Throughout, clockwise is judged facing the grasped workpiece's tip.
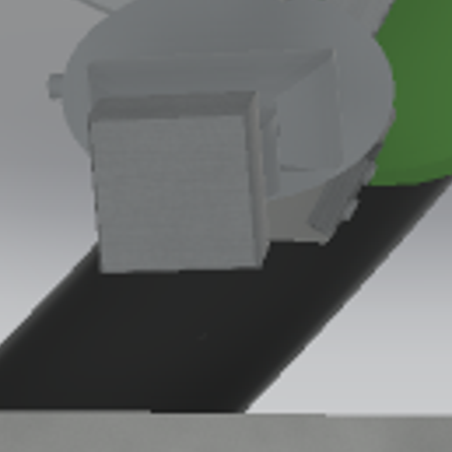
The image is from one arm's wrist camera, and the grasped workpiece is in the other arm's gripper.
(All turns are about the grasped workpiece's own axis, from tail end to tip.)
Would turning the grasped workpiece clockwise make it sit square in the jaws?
Yes
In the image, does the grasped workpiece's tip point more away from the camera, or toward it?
Toward
